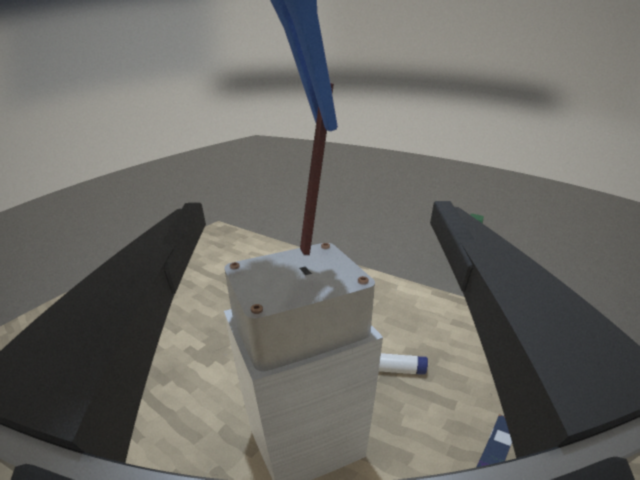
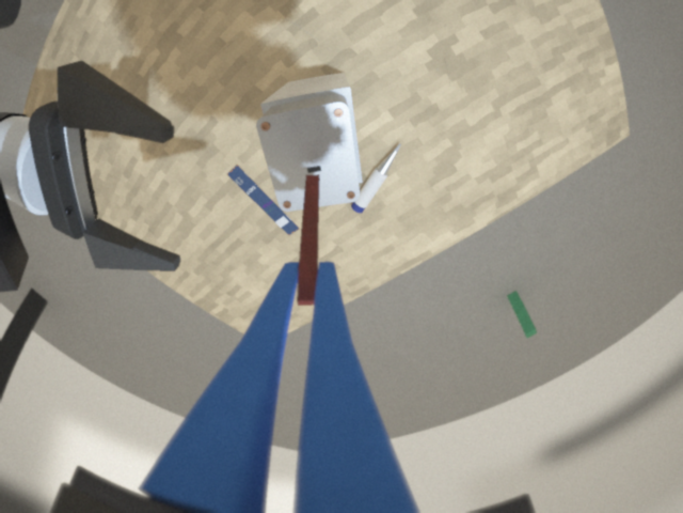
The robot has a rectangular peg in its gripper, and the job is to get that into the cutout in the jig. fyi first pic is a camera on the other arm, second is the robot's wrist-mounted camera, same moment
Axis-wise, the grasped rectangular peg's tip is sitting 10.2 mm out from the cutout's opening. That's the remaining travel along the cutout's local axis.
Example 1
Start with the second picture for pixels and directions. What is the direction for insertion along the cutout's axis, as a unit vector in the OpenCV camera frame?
[-0.05, -0.67, 0.74]

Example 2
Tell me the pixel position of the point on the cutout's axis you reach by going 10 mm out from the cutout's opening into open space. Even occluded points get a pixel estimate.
[313, 176]

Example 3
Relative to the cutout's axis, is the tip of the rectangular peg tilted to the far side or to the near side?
near side

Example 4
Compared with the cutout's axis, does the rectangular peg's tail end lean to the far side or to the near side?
far side

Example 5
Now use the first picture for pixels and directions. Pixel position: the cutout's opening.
[305, 270]

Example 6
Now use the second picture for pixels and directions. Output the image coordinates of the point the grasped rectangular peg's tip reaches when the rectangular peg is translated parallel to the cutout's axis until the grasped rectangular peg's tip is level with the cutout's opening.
[314, 169]

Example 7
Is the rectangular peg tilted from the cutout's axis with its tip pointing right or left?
left

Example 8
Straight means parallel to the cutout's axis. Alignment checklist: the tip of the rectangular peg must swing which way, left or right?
right

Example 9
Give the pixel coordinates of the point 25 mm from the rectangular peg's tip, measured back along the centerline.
[311, 205]

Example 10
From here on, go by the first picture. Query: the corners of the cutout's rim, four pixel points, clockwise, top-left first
[298, 267], [305, 266], [312, 273], [305, 275]

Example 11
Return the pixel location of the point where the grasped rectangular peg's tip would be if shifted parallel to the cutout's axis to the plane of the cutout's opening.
[305, 270]

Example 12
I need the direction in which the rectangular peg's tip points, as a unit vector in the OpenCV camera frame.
[-0.14, 0.92, 0.35]

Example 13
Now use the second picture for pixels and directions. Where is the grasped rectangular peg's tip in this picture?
[313, 176]

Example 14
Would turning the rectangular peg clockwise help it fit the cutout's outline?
No.

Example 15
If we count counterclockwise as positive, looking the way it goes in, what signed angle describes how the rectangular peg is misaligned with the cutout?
-8°

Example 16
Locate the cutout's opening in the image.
[314, 169]

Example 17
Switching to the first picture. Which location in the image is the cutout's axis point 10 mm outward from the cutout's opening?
[304, 252]

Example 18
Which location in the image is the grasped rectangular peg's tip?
[304, 252]

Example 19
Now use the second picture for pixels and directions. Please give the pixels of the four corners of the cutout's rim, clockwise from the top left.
[306, 167], [320, 165], [321, 171], [308, 173]
